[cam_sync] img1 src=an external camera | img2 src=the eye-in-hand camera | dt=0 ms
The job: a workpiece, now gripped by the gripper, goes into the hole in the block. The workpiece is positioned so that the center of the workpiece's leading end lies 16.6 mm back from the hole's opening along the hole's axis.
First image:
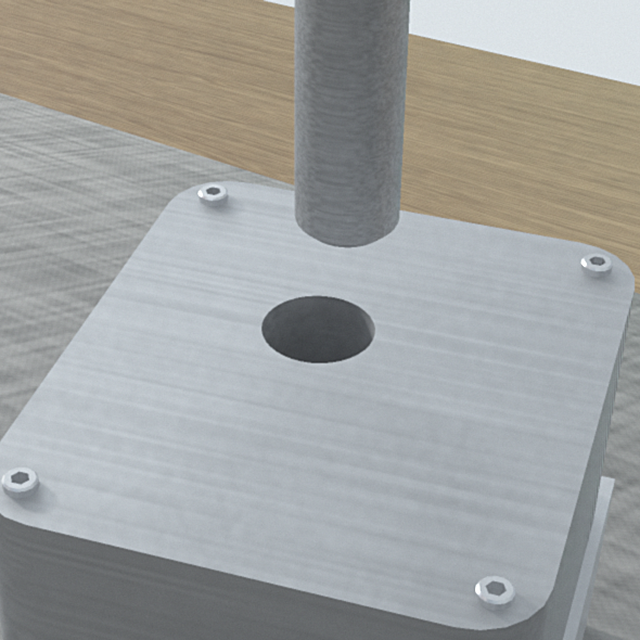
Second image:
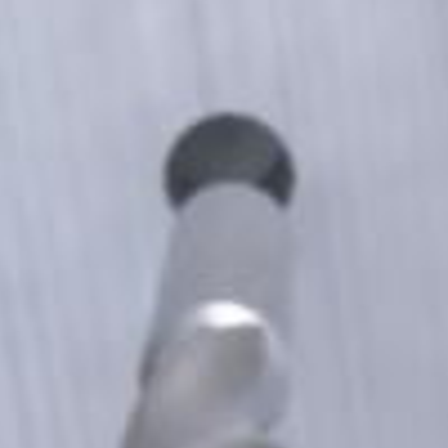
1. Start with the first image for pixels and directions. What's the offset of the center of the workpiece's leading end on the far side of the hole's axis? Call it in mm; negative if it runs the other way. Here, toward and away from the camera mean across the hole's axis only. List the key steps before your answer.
Leading end at (346, 223), hole at (318, 328)
Gap along the axis ≈ 16.6 mm
Pushed straight in, it lands at (342, 335)
Its miss has a component of 6.2 px closer to the camera
Scale that way ≈ 4.78 px/mm
Offset = 6.2 / 4.78 = 1.3 mm
Final answer: -1.3
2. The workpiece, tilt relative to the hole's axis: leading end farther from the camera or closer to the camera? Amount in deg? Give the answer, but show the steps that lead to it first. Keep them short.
If it were straight, the workpiece would be seen about 57° from end-on
It's seen about 55° from end-on
Its back end leans 57 - 55 = 2° closer to the camera, so its leading end points farther from the camera
Final answer: farther, 2°
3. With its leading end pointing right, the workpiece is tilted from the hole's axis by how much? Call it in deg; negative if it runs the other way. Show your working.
Leading end at (346, 223)
20 mm back along its center line: (350, 73)
If it were straight, that would be at (353, 70)
The difference has a component of 2.7 px left
At about 9.07 px/mm, that's 2.7 / 9.07 = 0.3 mm
Its back end leans asin(0.3 / 20) = 1° that way, so its leading end points right
Final answer: 1
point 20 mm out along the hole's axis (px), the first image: (322, 191)
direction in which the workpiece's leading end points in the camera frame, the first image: [0.01, 0.75, 0.66]
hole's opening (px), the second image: (229, 178)
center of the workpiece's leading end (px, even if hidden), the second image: (231, 240)
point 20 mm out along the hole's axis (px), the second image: (232, 215)
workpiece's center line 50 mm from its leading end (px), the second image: (216, 369)
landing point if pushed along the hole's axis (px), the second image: (229, 208)
